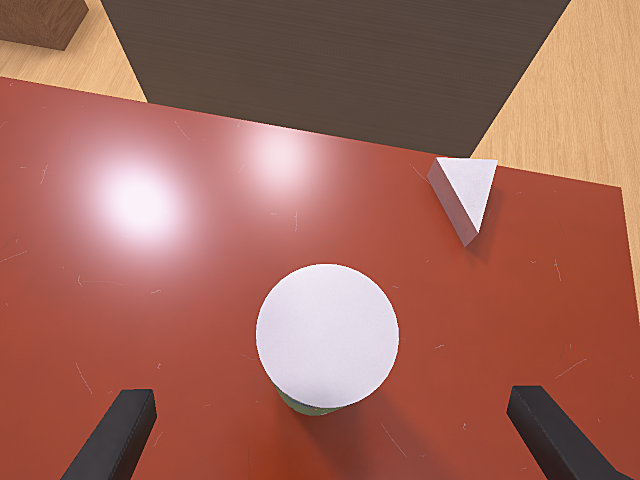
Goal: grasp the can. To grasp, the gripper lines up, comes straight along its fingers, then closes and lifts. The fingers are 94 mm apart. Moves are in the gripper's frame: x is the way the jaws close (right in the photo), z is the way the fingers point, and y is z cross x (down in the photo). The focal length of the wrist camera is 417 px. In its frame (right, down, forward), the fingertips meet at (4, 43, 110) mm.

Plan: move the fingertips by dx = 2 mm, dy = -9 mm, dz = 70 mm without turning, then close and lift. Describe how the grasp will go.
It slips out of the fingers as they lift.

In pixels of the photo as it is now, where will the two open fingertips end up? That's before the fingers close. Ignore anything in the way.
(213, 261) and (439, 262)

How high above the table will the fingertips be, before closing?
128 mm
